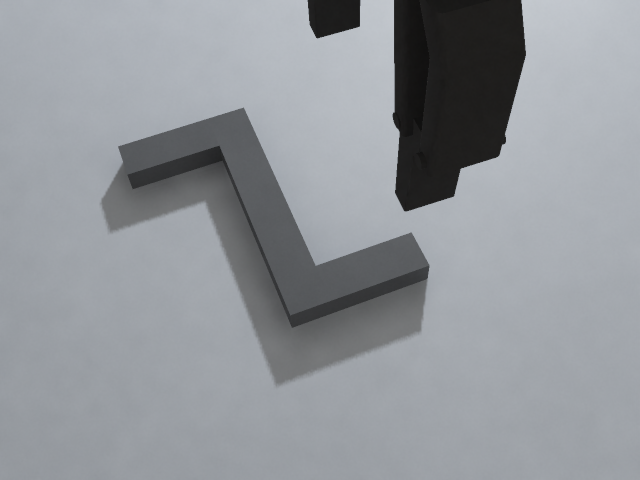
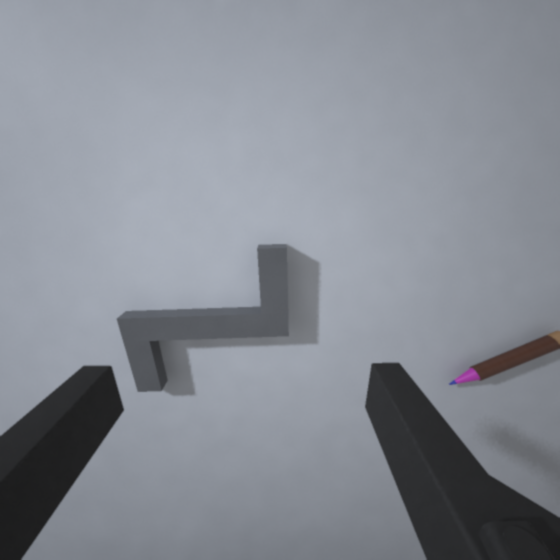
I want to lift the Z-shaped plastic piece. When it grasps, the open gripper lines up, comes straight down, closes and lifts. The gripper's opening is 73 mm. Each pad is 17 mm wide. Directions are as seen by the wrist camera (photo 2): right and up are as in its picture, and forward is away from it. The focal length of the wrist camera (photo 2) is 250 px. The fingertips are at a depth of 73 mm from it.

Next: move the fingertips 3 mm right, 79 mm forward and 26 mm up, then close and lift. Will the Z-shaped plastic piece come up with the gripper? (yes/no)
no

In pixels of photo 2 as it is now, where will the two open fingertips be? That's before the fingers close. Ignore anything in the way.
(208, 289) and (327, 288)

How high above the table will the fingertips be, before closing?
21 mm

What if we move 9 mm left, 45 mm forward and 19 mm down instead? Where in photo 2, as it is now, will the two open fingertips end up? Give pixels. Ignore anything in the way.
(160, 388) and (314, 386)

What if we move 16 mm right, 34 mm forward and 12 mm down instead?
(206, 381) and (375, 380)

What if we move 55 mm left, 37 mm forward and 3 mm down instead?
(47, 360) and (215, 358)

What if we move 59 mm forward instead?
(190, 340) and (328, 339)

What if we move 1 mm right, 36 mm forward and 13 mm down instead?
(174, 382) and (341, 380)

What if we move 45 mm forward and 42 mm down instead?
(179, 437) and (334, 435)
